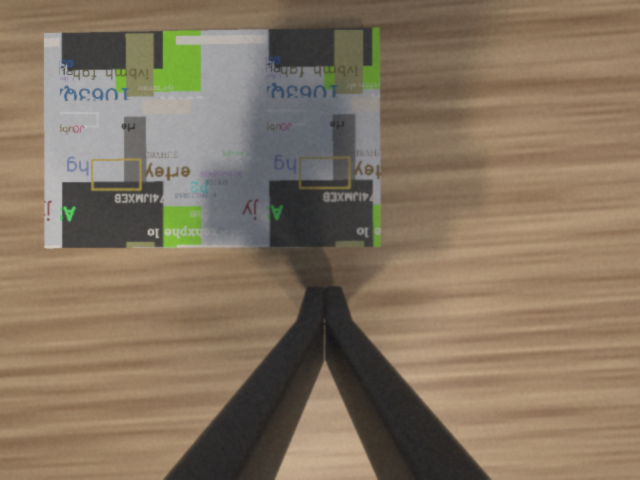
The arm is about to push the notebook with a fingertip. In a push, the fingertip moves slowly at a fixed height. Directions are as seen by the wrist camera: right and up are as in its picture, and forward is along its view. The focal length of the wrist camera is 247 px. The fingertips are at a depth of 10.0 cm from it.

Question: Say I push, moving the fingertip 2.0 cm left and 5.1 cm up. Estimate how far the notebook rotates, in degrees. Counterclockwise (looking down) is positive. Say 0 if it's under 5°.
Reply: 12

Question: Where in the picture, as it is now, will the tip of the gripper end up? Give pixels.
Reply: [275, 181]

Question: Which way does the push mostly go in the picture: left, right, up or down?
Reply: up

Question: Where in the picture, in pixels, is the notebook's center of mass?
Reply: [216, 144]

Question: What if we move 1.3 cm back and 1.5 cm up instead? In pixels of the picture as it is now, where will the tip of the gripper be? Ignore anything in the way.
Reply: [324, 274]
